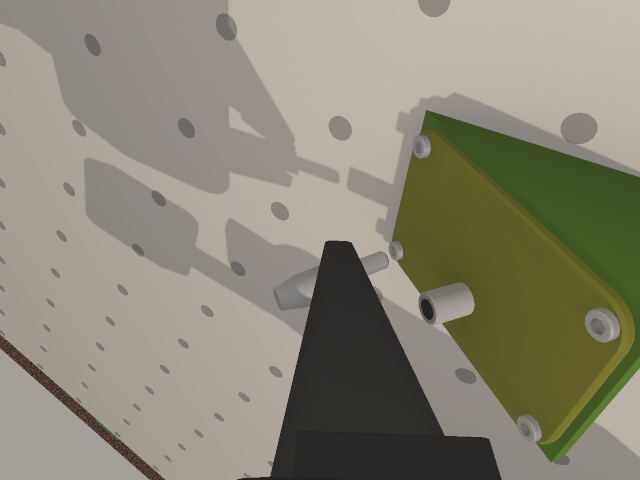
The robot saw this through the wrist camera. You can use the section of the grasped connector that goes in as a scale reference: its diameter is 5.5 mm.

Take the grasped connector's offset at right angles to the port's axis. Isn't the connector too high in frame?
Yes

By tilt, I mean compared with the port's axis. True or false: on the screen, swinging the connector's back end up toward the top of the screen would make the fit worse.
False

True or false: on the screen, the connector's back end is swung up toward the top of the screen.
False

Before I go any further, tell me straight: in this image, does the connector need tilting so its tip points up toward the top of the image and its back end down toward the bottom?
No

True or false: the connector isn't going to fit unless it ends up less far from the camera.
True

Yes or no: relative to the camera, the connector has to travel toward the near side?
Yes

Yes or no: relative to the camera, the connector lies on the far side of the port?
Yes

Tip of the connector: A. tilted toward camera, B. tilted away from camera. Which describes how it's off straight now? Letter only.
A

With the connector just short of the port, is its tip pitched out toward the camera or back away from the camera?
Out toward the camera
